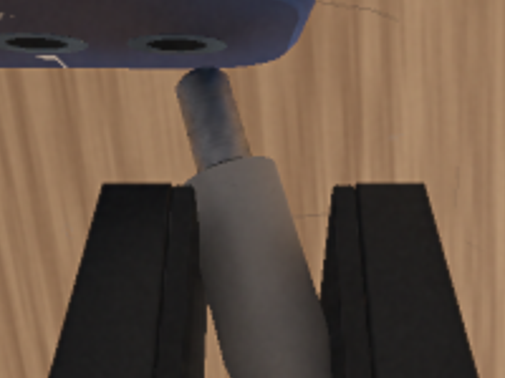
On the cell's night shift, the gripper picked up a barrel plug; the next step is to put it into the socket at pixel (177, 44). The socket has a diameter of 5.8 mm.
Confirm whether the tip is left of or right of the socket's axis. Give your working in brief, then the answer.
Tip at (199, 75), socket at (177, 44)
Gap along the axis ≈ 2.2 mm
Pushed straight in, it lands at (200, 54)
Its miss has a component of 23.0 px right
Scale that way ≈ 10.05 px/mm
Offset = 23.0 / 10.05 = 2.3 mm
Answer: right
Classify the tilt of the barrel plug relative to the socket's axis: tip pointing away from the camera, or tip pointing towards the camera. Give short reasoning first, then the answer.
If it were straight, the barrel plug would be seen about 81° from end-on
It's seen about 66° from end-on
Its rear end leans 81 - 66 = 15° towards the camera, so its tip points away from the camera
Answer: away
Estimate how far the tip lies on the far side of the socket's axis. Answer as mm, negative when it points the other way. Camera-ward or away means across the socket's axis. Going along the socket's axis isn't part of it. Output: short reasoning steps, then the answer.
Tip at (199, 75), socket at (177, 44)
Gap along the axis ≈ 2.2 mm
Pushed straight in, it lands at (200, 54)
Its miss has a component of 9.3 px away from the camera
Scale that way ≈ 1.94 px/mm
Offset = 9.3 / 1.94 = 4.8 mm
Answer: 4.8
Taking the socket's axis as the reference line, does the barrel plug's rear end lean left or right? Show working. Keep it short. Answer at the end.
Tip at (199, 75)
20 mm back along its center line: (255, 271)
If it were straight, that would be at (194, 284)
The difference has a component of 57.4 px right
At about 10.82 px/mm, that's 57.4 / 10.82 = 5.3 mm
Its rear end leans asin(5.3 / 20) = 15° that way, so its tip points left
Answer: right
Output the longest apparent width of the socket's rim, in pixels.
60 px
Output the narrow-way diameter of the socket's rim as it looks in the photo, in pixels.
12 px
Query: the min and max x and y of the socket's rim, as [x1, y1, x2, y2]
[147, 38, 207, 50]
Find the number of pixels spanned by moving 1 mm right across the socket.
10.4
